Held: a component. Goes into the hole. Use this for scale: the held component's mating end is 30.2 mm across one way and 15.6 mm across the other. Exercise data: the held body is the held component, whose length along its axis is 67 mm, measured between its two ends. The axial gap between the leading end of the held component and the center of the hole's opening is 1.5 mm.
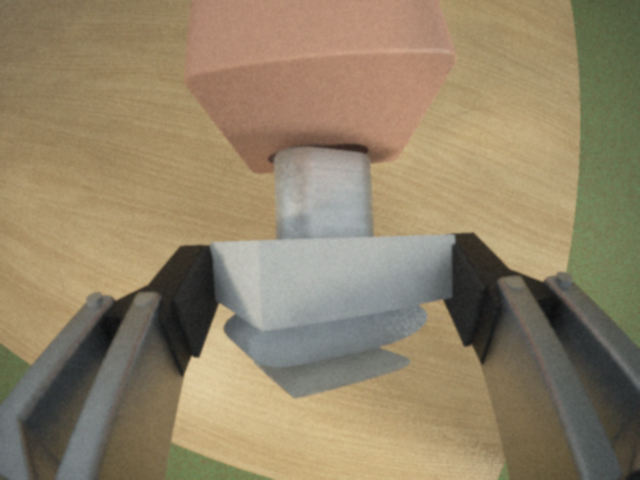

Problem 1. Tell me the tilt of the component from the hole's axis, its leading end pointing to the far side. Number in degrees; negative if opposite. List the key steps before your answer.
If it were straight, the component would be seen about 72° from end-on
It's seen about 77° from end-on
Its tail end leans 77 - 72 = 5° to the far side, so its leading end points to the near side
Answer: -5

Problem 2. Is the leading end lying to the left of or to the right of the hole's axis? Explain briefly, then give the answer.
Leading end at (323, 155), hole at (318, 155)
Gap along the axis ≈ 1.5 mm
Pushed straight in, it lands at (323, 150)
Its miss has a component of 5.6 px right
Scale that way ≈ 3.32 px/mm
Offset = 5.6 / 3.32 = 1.7 mm
Answer: right

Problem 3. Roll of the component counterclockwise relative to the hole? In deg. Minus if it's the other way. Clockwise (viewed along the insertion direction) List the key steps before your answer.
Across its leading end, its midline runs from (279, 151) to (362, 159)
Matched to the hole, that would run from (276, 157) to (371, 154)
So it's rolled about 30° clockwise
Answer: -30

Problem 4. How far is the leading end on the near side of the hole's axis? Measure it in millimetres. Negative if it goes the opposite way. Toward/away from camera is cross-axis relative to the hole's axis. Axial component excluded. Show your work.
Leading end at (323, 155), hole at (318, 155)
Gap along the axis ≈ 1.5 mm
Pushed straight in, it lands at (323, 150)
Its miss has a component of 3.9 px to the near side
Scale that way ≈ 1.07 px/mm
Offset = 3.9 / 1.07 = 3.6 mm
Answer: 3.6

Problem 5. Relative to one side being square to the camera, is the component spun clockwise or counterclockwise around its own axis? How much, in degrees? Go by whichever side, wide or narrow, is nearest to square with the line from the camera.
30° clockwise

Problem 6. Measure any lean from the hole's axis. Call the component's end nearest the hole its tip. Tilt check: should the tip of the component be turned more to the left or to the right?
left

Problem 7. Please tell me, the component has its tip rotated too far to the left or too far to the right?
Too far to the right.

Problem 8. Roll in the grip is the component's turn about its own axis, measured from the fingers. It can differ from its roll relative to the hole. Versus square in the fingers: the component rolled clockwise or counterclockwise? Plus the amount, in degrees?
31° clockwise

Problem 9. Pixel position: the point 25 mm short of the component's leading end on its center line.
(326, 240)

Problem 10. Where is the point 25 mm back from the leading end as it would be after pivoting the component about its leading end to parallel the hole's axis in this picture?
(332, 239)
